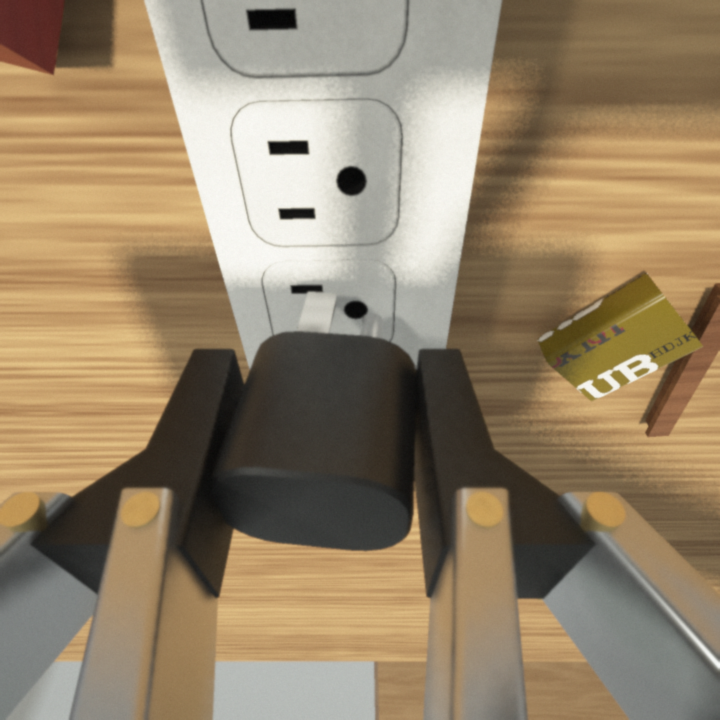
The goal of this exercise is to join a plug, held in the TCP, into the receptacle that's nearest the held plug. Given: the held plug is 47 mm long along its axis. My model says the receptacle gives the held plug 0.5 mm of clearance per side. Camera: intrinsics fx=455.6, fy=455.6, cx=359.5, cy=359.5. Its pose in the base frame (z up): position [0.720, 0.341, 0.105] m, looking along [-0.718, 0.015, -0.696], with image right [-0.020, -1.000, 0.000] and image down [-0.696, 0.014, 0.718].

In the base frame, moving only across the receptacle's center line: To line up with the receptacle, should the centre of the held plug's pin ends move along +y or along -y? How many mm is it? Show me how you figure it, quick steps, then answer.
Move right ≈ -3.8 mm, along [-0.09, -1.00, 0.00]
Move farther from the camera ≈ 2.2 mm, along [-1.00, 0.09, 0.00]
y: -3.8 × -1.0 + 2.2 × 0.09 = 4.0 mm
Final answer: +y, 4.0 mm
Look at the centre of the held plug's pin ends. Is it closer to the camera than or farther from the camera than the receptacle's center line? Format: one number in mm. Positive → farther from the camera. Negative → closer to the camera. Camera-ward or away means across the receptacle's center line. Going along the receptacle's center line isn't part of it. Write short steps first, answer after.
Tip at (347, 318), receptacle at (331, 310)
Gap along the axis ≈ 5.1 mm
Pushed straight in, it lands at (347, 303)
Its miss has a component of 7.4 px closer to the camera
Scale that way ≈ 3.3 px/mm
Offset = 7.4 / 3.3 = 2.2 mm
Final answer: -2.2
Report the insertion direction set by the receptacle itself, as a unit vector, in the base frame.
[0.00, 0.00, -1.00]
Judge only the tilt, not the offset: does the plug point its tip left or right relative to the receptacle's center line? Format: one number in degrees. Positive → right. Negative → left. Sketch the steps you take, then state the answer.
Tip at (347, 318)
30 mm back along its center line: (327, 426)
If it were straight, that would be at (343, 426)
The difference has a component of 16.7 px left
At about 5.53 px/mm, that's 16.7 / 5.53 = 3.0 mm
Its back end leans asin(3.0 / 30) = 6° that way, so its tip points right
Final answer: 6
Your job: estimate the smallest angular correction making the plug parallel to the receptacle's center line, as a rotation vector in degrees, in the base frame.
[6, 0, 0]
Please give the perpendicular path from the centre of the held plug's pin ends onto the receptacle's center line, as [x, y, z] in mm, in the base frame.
[-1.9, 4.0, 0.0]
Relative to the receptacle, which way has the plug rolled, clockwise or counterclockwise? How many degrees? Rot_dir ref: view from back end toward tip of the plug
Clockwise, 1°
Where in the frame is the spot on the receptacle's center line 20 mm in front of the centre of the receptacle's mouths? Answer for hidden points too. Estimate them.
(326, 372)
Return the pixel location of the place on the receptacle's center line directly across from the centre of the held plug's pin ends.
(330, 324)
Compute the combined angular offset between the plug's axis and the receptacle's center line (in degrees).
6°
